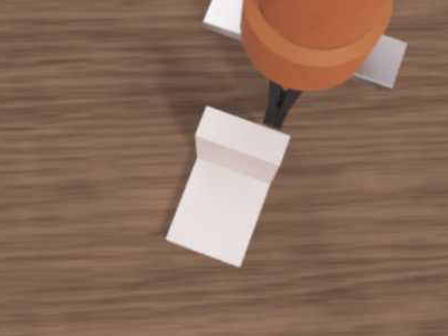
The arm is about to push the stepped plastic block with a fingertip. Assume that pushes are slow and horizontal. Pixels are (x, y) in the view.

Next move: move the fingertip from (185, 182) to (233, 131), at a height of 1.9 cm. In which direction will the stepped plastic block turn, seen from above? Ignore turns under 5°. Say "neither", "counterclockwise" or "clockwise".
clockwise
